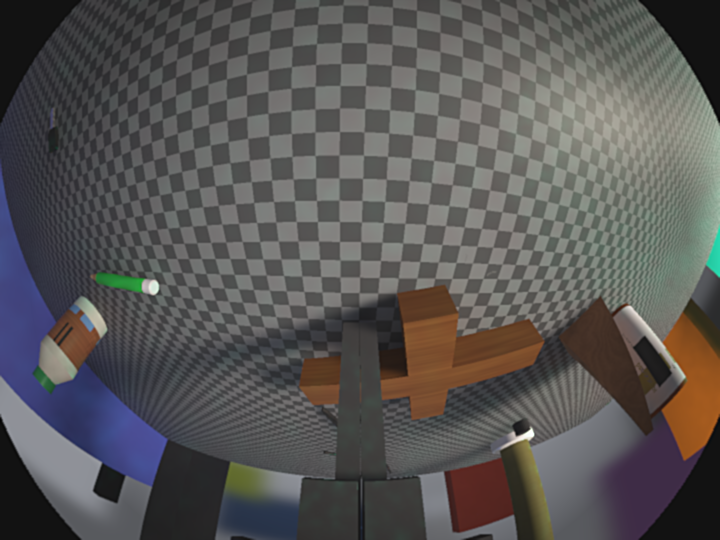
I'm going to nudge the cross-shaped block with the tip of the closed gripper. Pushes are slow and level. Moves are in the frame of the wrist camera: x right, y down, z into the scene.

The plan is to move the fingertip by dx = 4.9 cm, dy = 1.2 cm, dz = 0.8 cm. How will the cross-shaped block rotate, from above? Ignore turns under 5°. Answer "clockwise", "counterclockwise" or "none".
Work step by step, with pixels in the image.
The push goes from [359, 333] to [437, 346].
In the image, it goes mostly right.
The center of mass is at [426, 368].
The push's line passes above the center of mass.
Pushing right, above the center of mass, turns it clockwise.
Answer: clockwise

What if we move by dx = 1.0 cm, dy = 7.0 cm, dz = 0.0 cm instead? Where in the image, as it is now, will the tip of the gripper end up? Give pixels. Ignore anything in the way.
[375, 431]

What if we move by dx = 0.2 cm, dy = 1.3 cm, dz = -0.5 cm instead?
[363, 357]
